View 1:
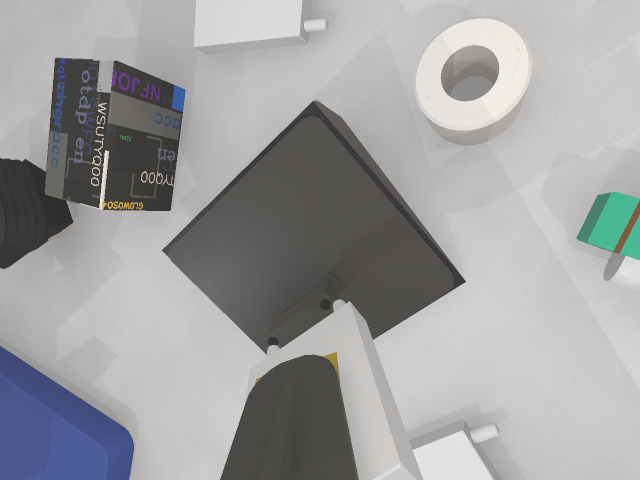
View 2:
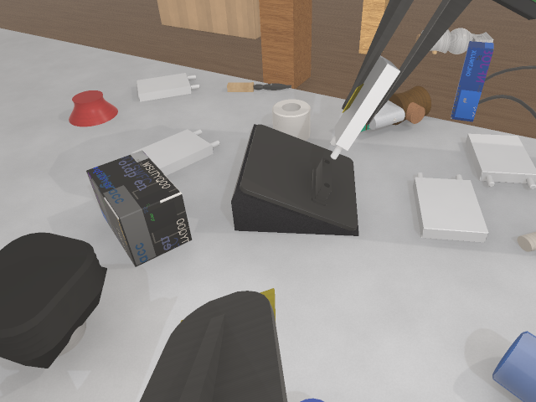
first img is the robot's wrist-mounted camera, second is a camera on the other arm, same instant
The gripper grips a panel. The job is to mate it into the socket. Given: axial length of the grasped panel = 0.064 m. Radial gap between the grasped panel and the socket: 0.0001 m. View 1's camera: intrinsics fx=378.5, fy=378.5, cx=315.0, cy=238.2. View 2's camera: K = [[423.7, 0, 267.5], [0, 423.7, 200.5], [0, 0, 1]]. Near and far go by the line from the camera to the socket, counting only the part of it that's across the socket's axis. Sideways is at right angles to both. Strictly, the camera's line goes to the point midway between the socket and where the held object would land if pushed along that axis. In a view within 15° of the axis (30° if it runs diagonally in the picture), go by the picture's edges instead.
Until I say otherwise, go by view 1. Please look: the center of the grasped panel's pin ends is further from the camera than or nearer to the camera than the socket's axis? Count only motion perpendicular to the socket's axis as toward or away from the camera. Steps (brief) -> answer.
View 1: tip at [305, 327], socket at [298, 323]
View 2: tip at [332, 151], socket at [327, 173]
Let g be the gap along the axis, d the offset away from view 1's camera, and s the offset to the right in view 1
s ≈ 2.9 mm
In view 1 it looks 0.2 mm out along the axis: 0.59 g + 0.81 d - 0.01 s = 0.2
In view 2 it looks 14.3 mm out along the axis: 0.85 g - 0.36 d + 0.38 s = 14.3
Solving: g = 12.0 mm, d = -8.4 mm
So: Nearer
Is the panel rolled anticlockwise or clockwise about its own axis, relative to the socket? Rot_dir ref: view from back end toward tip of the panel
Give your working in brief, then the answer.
Across its tip, its midline runs from [269, 352] to [344, 300]
Matched to the socket, that would run from [272, 355] to [341, 297]
So it's rolled about 6° clockwise
So: Clockwise
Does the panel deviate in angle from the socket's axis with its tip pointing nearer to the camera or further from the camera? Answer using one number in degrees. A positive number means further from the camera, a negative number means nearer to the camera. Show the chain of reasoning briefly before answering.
Tip at [305, 327]
10 mm back along its center line: [307, 345]
If it were straight, that would be at [299, 346]
The difference has a component of 3.0 px nearer to the camera
At about 2.66 px/mm, that's 3.0 / 2.66 = 1.1 mm
Its back end leans asin(1.1 / 10) = 6° that way, so its tip points further from the camera
So: 6
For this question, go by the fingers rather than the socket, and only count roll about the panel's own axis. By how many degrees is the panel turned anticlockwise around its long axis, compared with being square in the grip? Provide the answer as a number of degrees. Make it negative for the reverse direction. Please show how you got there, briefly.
Across its tip, its midline runs from [269, 352] to [344, 300]
Square in the fingers, that would run from [262, 343] to [349, 310]
So it's rolled about 15° anticlockwise
So: 15
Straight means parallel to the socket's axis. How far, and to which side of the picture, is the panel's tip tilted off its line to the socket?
12° to the left
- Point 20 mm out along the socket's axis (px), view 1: [285, 359]
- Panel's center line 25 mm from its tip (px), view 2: [353, 118]
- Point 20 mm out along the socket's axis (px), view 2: [340, 149]
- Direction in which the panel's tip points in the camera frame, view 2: [-0.46, 0.77, 0.44]
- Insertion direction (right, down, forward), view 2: [-0.34, 0.70, 0.62]
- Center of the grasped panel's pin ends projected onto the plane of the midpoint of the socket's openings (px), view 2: [324, 164]
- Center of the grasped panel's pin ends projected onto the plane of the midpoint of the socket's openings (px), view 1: [312, 308]
